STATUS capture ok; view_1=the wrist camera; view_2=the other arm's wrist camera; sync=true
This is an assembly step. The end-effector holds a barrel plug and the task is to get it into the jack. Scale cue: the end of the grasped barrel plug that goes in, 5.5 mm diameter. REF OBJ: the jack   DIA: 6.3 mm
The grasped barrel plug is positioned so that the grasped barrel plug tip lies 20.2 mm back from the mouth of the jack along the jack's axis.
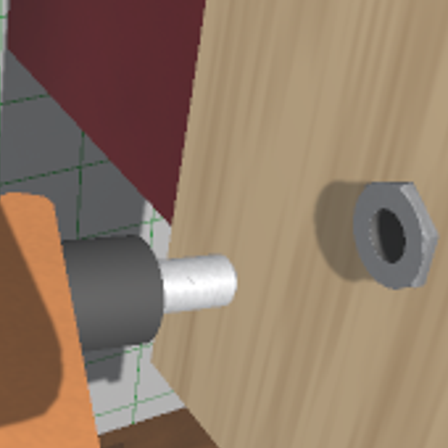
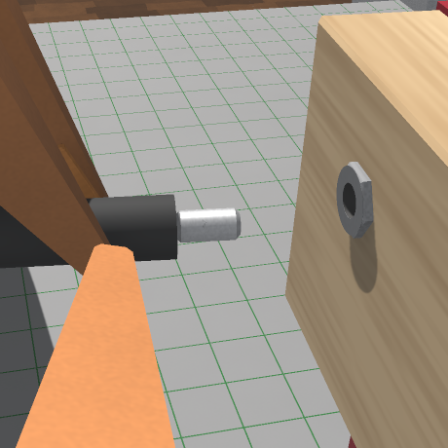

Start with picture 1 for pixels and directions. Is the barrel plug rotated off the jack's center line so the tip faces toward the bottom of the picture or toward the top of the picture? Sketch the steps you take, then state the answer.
Tip at (227, 279)
10 mm back along its center line: (144, 288)
If it were straight, that would be at (144, 299)
The difference has a component of 10.3 px toward the top of the picture
At about 9.87 px/mm, that's 10.3 / 9.87 = 1.0 mm
Its back end leans asin(1.0 / 10) = 6° that way, so its tip points toward the bottom of the picture
Final answer: down
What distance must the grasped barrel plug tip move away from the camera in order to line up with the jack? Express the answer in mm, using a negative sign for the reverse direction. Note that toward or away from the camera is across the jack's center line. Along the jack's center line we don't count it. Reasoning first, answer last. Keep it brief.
Picture 1: tip at (227, 279), jack at (387, 236)
Picture 2: tip at (239, 223), jack at (349, 200)
Let g be the gap along the axis, d the offset away from picture 1's camera, and s the offset downward in picture 1
s ≈ 0.3 mm
In picture 1 it looks 17.4 mm out along the axis: 0.79 g + 0.62 d = 17.4
In picture 2 it looks 2.3 mm across the axis (down is positive): 0.99 d - 0.14 s = 2.3
Solving: g = 20.2 mm, d = 2.4 mm
Final answer: -2.4
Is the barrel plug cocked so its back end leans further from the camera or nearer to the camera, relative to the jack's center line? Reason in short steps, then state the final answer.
If it were straight, the barrel plug would be seen about 60° from end-on
It's seen about 57° from end-on
Its back end leans 60 - 57 = 3° nearer to the camera, so its tip points further from the camera
Final answer: nearer
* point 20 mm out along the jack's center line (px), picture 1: (239, 273)
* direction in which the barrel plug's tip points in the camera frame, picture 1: [0.88, -0.03, 0.47]
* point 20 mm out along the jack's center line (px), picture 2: (238, 209)
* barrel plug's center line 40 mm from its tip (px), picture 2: (3, 235)
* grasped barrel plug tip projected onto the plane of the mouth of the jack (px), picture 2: (351, 213)
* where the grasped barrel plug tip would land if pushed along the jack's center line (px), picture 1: (375, 241)
